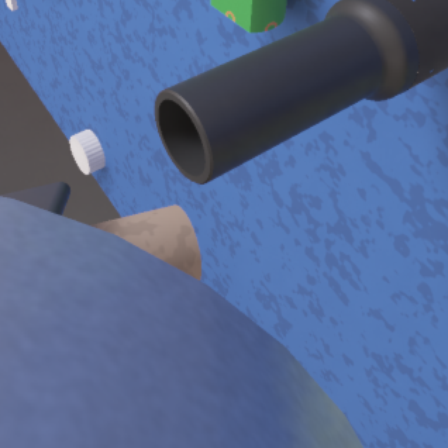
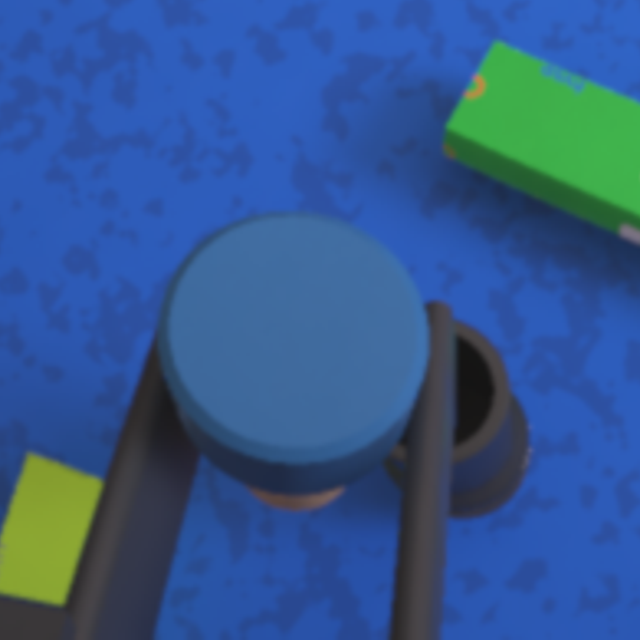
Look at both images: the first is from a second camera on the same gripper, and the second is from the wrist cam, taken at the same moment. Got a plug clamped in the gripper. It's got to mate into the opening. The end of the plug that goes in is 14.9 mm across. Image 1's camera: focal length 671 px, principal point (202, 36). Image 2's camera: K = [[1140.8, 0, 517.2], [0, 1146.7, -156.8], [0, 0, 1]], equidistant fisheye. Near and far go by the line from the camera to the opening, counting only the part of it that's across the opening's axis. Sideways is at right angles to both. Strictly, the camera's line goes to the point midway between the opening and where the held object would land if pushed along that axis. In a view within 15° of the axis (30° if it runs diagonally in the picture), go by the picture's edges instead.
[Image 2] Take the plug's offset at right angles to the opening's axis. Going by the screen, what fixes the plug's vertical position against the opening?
Bring it higher
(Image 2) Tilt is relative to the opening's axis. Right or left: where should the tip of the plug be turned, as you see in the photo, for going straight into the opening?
right
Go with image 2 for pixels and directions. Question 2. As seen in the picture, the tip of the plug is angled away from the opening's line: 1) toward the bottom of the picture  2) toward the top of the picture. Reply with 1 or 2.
1
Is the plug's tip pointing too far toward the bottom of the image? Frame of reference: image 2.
Yes
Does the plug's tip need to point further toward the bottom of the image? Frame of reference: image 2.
No
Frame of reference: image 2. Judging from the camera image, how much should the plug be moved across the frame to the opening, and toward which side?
14.0 mm toward the right
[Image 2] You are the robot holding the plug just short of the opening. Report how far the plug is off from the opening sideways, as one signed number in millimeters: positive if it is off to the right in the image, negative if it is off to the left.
-14.0 mm
